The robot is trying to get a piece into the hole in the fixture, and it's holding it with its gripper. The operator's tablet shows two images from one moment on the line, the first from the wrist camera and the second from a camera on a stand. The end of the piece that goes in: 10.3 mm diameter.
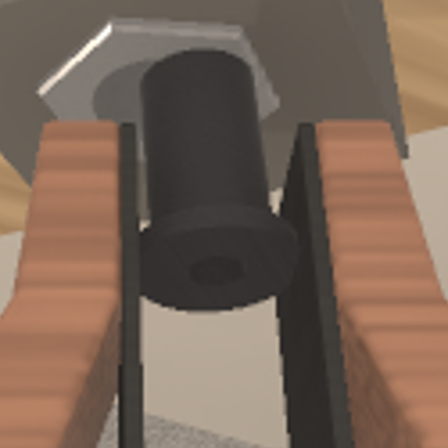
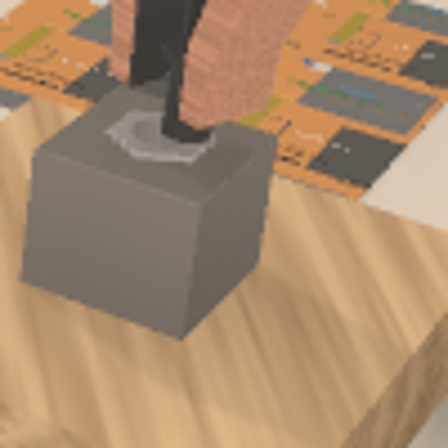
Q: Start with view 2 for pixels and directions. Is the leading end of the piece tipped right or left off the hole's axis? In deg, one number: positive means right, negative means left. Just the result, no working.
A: -1
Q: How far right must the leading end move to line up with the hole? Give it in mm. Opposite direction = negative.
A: -4.8
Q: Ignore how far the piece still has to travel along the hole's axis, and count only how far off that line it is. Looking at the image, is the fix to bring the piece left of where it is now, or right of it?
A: The fix is to bring it left.
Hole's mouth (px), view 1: (159, 102)
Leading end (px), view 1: (196, 86)
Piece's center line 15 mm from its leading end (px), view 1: (211, 228)
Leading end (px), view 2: (185, 131)
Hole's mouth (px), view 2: (161, 132)
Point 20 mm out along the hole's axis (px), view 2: (173, 44)
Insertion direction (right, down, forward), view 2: [-0.09, 0.89, 0.45]
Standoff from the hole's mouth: 0.9 mm
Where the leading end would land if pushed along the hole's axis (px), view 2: (185, 135)
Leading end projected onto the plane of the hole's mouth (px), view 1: (196, 77)
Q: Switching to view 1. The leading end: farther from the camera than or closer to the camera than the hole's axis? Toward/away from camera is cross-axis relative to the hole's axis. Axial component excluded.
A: Closer
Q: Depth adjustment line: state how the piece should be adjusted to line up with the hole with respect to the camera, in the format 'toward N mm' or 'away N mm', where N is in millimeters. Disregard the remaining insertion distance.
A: away 3.3 mm
